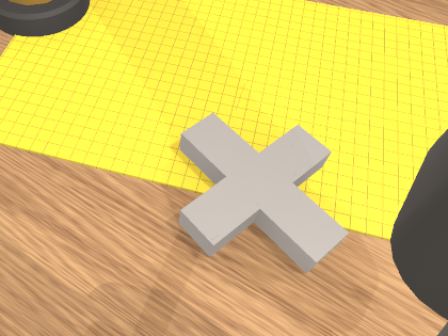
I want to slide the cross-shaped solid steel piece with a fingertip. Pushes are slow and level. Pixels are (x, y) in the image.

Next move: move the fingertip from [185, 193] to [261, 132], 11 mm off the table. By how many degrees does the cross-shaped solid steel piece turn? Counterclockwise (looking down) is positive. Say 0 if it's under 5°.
-43
